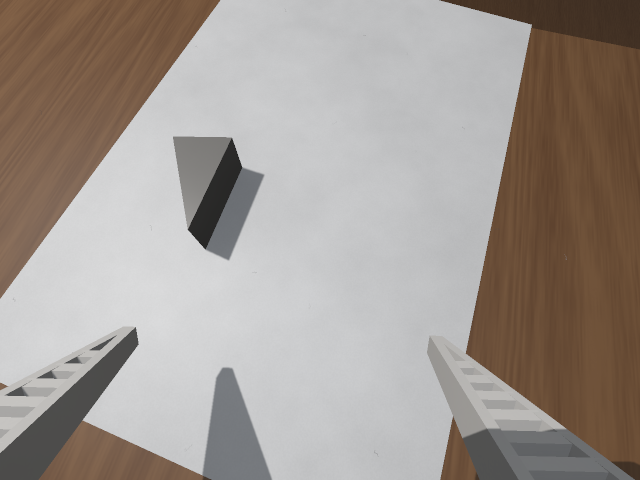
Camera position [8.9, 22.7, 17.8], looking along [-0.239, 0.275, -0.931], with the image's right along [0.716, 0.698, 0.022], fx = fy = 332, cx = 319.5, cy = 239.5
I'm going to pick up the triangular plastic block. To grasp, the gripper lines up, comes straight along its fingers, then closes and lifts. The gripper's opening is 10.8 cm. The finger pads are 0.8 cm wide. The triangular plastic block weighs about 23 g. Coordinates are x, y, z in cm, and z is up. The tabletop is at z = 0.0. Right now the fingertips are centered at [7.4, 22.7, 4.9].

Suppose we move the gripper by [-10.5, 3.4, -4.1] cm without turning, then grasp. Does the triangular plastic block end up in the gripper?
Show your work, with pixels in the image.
Open fingertips: [115, 170] and [299, 176]
Their height above the table: 0.9 cm
Way in: clear.
The fingers overlap it by 2.9 cm from their tips.
Width at the pads: 2.7 cm
Once gripped, the pads press on it about 15° from head-on.
Weight: about 23 g
Center of mass: [206, 180]
The pads can hold that.
Answer: Yes.
